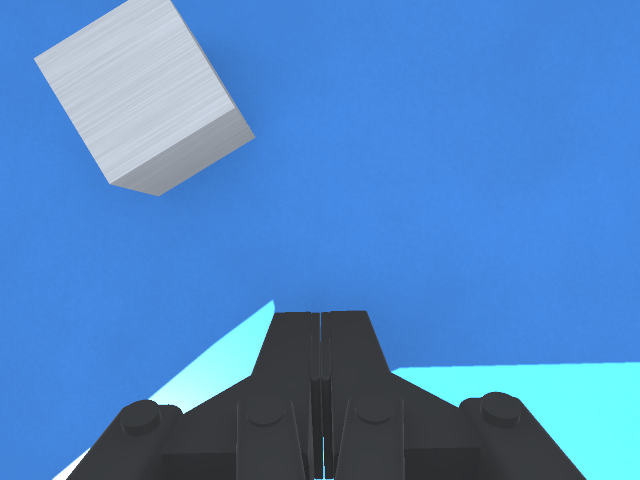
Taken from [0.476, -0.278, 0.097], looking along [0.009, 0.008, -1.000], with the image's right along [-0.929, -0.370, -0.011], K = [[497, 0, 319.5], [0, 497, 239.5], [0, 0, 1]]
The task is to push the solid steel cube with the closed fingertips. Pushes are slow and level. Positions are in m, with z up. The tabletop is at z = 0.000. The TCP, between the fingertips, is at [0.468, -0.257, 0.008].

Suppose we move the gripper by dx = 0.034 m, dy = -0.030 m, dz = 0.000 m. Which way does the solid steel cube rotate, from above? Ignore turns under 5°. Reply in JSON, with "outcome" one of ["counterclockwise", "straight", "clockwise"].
{"outcome": "counterclockwise"}

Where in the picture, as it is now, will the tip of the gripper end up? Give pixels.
[206, 134]

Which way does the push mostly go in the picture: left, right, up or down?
up

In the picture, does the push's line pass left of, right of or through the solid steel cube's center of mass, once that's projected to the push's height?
Right of it
